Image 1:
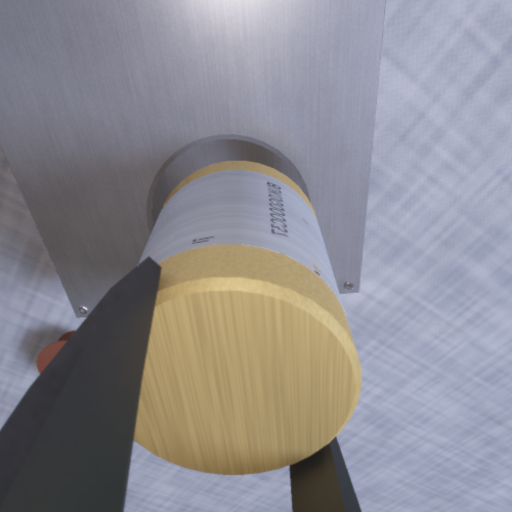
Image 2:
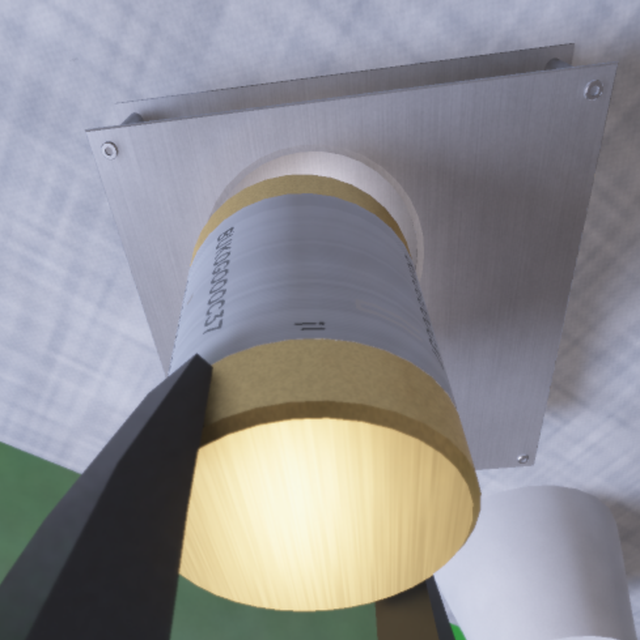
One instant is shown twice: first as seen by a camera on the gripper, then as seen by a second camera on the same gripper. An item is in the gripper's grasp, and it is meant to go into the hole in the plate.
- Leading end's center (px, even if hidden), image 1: (237,242)
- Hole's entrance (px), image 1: (228,220)
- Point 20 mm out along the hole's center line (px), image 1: (228,243)
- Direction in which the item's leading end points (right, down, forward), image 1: [0.03, -0.60, 0.80]
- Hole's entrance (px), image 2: (313,266)
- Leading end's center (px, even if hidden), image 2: (301,285)
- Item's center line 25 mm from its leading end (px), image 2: (303,334)
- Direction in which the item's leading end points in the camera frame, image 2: [-0.03, -0.74, 0.67]
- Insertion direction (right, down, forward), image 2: [0.00, -0.68, 0.74]
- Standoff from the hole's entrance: 16.8 mm
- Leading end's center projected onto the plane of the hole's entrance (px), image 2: (301,261)
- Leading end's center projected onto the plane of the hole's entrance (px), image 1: (237,223)

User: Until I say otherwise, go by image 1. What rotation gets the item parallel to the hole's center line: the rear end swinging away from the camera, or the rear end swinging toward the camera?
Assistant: Away

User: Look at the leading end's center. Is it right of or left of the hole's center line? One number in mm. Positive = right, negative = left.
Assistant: 3.7

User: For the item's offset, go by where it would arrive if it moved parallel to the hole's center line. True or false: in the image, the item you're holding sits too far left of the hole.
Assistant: False

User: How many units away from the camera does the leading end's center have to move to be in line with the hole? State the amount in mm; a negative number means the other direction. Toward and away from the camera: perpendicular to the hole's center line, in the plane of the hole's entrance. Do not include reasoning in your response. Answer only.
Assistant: -1.4

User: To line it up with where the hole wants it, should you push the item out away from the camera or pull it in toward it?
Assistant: Pull in

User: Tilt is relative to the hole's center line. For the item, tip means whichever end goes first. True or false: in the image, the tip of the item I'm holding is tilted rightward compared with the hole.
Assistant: True

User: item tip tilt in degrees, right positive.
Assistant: 1.8

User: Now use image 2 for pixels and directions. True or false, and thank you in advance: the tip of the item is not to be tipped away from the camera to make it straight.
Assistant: False
